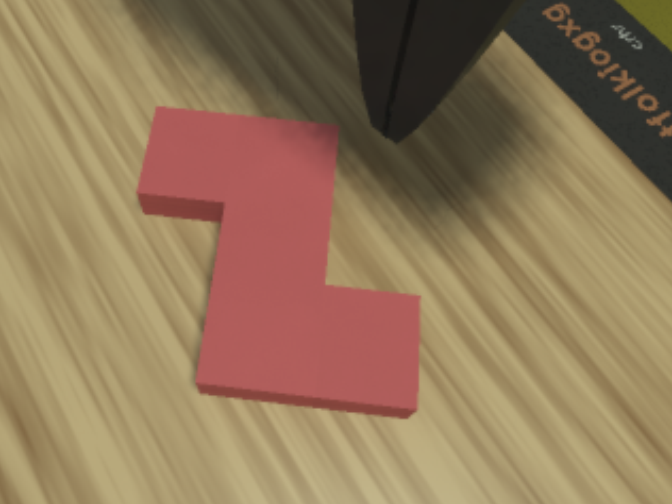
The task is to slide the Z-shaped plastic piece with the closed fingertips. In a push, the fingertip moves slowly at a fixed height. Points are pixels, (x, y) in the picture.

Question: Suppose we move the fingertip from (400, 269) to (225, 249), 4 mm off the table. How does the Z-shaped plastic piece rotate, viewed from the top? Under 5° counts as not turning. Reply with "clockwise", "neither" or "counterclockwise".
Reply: neither
